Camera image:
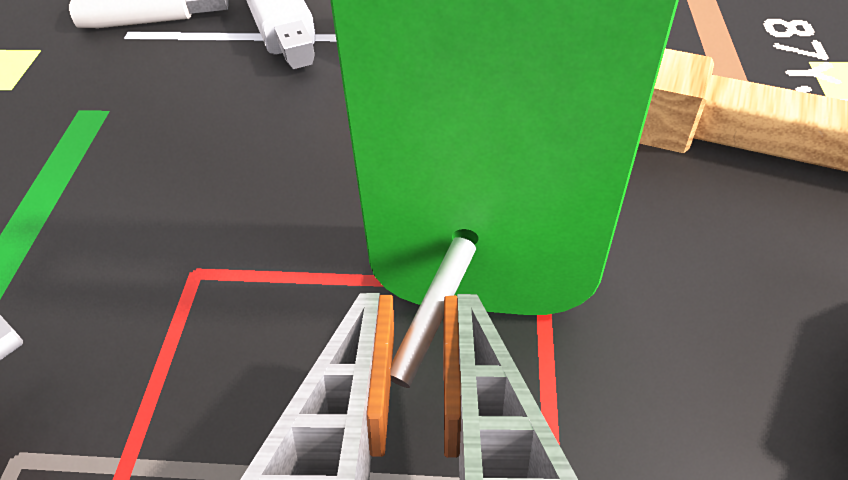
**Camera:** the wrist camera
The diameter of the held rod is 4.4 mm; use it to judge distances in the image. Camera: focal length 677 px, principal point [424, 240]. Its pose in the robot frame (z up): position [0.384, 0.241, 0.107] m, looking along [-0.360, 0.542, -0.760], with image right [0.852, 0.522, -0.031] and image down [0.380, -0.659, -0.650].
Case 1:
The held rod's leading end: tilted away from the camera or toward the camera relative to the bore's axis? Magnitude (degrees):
Toward, 13 degrees
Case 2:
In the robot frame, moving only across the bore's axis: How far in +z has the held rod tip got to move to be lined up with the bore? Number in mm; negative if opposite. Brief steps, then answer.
Move right ≈ 0.0 mm, along [0.91, 0.41, -0.06]
Move away from the camera ≈ -0.7 mm, along [-0.05, -0.02, -1.00]
z: 0.0 × -0.06 + -0.7 × -1.0 = 0.7 mm
Answer: 0.7
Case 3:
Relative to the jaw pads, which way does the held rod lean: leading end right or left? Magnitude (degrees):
Right, 24 degrees
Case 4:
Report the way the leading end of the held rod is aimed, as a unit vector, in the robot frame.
[-0.09, 0.98, 0.20]
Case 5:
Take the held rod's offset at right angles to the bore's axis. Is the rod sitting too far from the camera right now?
Yes
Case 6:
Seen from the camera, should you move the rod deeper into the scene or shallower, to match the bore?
Shallower
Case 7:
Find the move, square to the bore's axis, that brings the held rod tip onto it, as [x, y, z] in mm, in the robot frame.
[0.0, 0.0, 0.7]
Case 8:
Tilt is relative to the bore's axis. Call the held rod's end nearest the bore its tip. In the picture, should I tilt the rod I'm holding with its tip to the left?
Yes
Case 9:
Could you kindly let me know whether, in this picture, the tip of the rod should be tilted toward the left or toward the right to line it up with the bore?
The tip should be tilted toward the left.
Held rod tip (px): [464, 244]
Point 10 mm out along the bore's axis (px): [460, 283]
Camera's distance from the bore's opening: 11.9 cm
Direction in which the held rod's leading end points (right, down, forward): [0.42, -0.81, 0.41]
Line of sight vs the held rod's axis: 65 degrees
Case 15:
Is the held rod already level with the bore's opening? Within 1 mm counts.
Yes
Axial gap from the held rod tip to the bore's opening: 1.0 mm
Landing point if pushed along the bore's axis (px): [465, 240]
